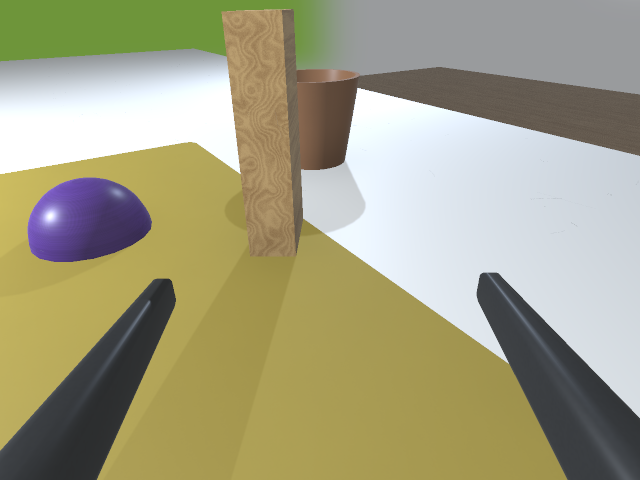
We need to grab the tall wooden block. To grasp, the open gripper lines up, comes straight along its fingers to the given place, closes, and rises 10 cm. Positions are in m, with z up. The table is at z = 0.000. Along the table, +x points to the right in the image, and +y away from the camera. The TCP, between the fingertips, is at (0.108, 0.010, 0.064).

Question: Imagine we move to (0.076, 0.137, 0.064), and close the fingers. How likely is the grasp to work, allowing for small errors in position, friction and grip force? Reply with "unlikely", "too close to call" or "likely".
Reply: too close to call
